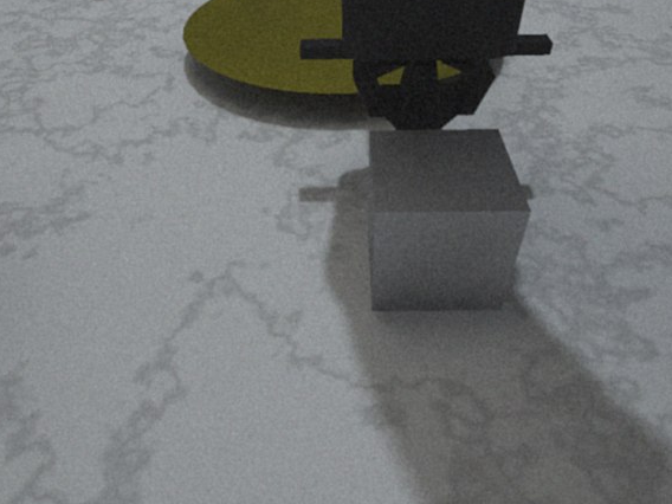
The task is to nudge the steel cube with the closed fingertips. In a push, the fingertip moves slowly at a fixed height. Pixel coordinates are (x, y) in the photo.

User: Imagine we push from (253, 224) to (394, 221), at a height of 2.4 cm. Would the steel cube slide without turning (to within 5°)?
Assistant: Yes.
